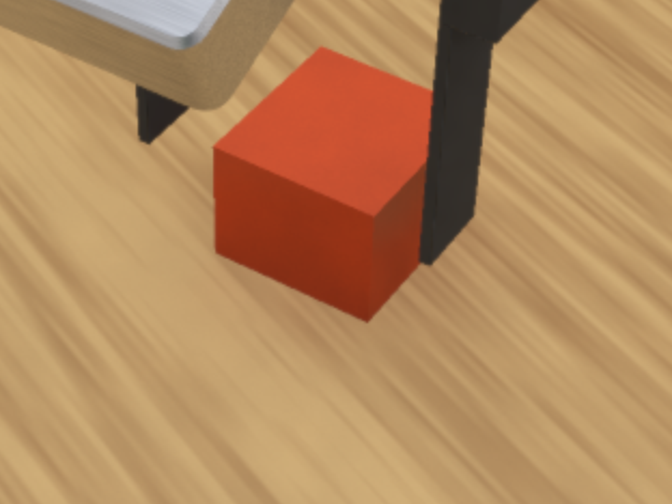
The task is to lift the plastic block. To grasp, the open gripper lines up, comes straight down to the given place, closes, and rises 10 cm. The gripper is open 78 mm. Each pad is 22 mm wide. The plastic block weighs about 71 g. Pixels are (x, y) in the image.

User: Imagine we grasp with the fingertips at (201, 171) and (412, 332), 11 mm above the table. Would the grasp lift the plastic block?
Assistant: Yes
